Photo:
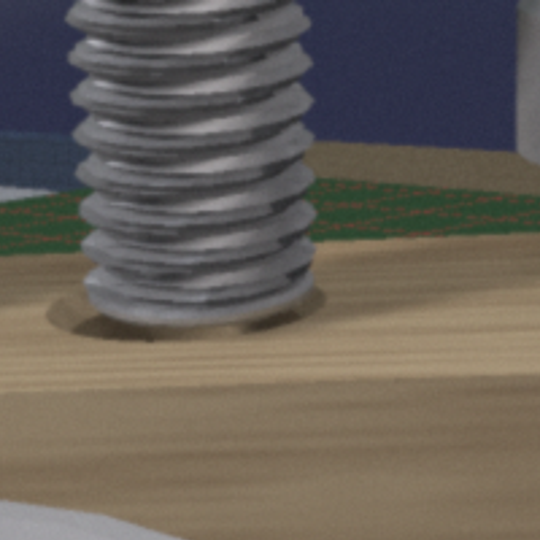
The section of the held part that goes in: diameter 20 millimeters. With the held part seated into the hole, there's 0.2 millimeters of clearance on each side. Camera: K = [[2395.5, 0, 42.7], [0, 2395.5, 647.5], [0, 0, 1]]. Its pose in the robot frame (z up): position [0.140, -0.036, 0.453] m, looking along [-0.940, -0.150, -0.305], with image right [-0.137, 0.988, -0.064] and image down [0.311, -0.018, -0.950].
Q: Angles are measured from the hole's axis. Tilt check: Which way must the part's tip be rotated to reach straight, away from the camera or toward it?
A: The tip must be rotated 3.6° toward the camera.

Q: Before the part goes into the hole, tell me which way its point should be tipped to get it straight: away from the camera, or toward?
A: Toward

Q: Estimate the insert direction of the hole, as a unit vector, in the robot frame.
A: [-0.07, 0.00, -1.00]

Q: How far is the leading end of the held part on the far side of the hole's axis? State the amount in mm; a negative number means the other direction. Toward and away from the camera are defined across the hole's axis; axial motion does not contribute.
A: -4.3

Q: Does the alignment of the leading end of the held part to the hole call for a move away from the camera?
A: Yes

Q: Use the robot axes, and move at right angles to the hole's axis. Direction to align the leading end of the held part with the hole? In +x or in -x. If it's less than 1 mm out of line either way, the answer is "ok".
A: -x

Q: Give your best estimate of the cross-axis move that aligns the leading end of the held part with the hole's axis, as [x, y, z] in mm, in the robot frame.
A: [-4.1, -1.8, 0.3]

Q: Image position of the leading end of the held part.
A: (201, 295)

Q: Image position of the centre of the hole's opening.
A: (185, 305)

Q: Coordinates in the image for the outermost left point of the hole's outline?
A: (68, 312)

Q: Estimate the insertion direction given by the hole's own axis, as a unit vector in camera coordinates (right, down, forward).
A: [0.07, 0.93, 0.37]

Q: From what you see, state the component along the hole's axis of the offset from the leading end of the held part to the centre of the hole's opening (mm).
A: 1.8 mm

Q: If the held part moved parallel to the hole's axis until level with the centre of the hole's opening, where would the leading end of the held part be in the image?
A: (202, 316)

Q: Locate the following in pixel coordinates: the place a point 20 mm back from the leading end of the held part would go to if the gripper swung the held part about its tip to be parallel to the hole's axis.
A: (189, 55)

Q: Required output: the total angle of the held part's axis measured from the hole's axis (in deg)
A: 3.6 degrees
